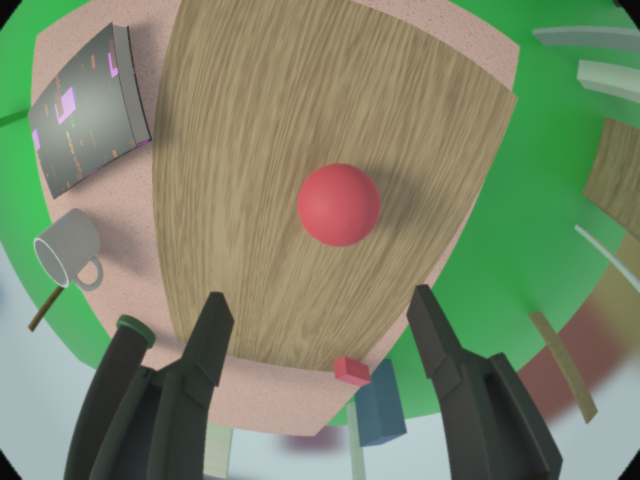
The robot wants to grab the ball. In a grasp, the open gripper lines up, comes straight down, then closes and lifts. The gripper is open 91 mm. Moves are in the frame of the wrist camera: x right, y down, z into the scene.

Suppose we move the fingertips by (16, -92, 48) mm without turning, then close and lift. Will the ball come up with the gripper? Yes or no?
No

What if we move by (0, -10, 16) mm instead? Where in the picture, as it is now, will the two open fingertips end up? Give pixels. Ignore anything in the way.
(238, 282) and (401, 277)

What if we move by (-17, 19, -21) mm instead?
(185, 353) and (388, 355)

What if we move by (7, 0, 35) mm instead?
(259, 293) and (400, 287)

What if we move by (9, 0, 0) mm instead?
(246, 308) and (426, 299)
